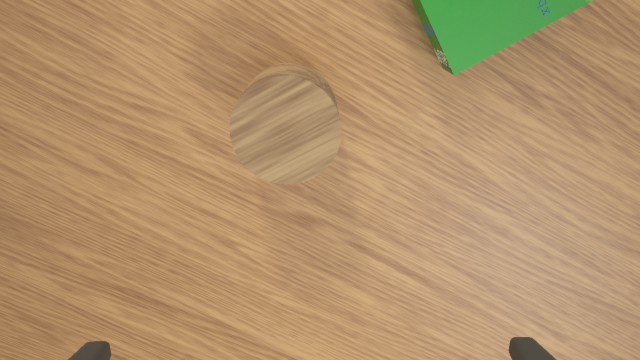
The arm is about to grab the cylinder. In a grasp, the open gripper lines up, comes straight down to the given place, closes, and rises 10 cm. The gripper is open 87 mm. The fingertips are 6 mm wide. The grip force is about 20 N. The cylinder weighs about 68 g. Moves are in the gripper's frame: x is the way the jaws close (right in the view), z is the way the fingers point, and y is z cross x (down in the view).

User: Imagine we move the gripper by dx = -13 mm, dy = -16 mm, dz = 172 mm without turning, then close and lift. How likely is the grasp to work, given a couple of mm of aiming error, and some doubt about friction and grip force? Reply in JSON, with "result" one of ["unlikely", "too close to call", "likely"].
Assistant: {"result": "too close to call"}

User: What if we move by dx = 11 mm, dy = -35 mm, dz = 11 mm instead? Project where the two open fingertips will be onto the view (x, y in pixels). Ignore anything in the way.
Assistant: [155, 181] and [561, 180]
